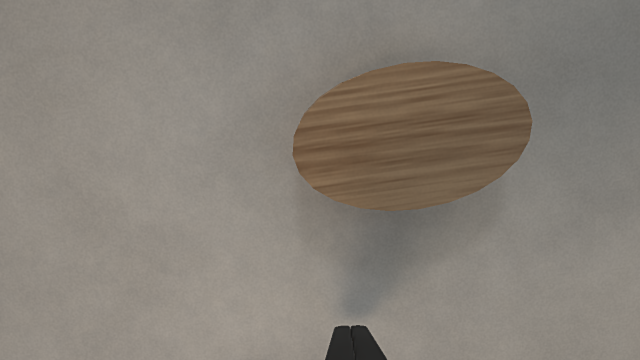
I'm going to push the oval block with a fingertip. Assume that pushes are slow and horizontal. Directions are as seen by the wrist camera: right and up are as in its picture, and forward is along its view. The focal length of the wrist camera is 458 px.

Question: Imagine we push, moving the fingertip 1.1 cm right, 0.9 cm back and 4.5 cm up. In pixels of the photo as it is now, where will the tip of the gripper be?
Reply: [393, 176]

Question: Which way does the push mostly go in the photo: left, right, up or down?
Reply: up

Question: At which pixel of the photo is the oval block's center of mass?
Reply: [405, 135]

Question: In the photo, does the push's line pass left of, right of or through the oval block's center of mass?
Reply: Through it

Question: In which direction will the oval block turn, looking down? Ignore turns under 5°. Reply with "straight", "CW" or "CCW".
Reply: straight
